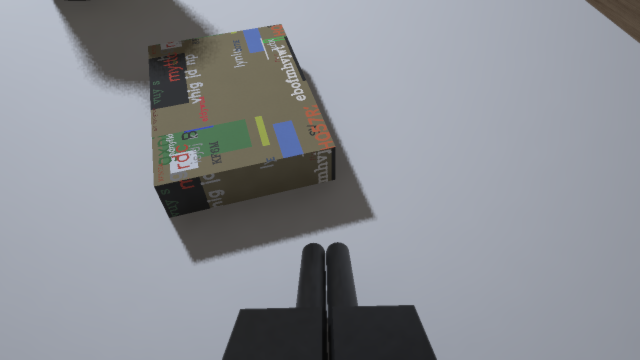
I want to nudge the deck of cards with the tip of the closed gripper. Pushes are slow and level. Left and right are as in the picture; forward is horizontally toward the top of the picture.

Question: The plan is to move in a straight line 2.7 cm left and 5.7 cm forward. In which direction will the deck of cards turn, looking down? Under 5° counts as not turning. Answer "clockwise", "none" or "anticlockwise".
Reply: none

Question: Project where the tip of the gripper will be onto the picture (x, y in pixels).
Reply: (257, 150)

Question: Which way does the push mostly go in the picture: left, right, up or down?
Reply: up

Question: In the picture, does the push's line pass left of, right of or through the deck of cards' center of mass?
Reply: Through it
